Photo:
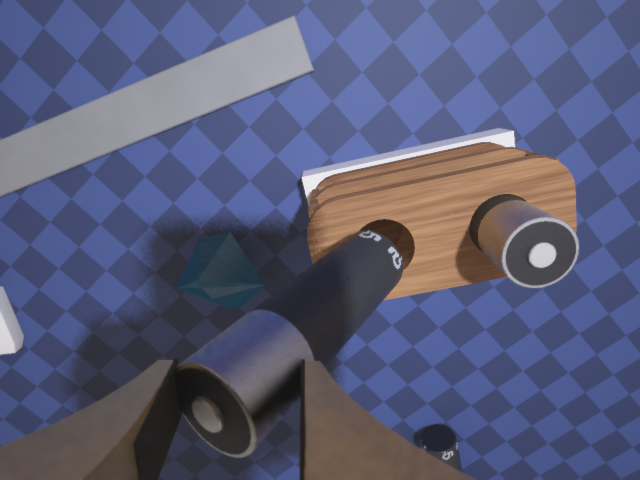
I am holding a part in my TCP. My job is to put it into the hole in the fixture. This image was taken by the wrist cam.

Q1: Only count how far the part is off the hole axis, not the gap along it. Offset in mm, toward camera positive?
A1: 2.3 mm
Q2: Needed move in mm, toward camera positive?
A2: -2.3 mm
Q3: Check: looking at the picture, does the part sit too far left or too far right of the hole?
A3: Too far left
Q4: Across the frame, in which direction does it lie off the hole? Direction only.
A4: left
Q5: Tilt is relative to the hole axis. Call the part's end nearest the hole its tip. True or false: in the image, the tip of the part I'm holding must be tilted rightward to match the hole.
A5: False
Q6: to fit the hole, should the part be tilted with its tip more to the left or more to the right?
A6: left
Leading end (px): (371, 261)
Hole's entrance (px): (383, 249)
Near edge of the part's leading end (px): (363, 230)
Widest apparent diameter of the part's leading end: 67 px
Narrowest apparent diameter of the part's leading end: 54 px
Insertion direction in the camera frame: [0.02, -0.33, 0.94]
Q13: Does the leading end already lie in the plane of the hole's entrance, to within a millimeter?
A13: No
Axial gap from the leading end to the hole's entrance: 12.8 mm
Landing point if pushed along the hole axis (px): (368, 247)
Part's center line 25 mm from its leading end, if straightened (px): (381, 297)
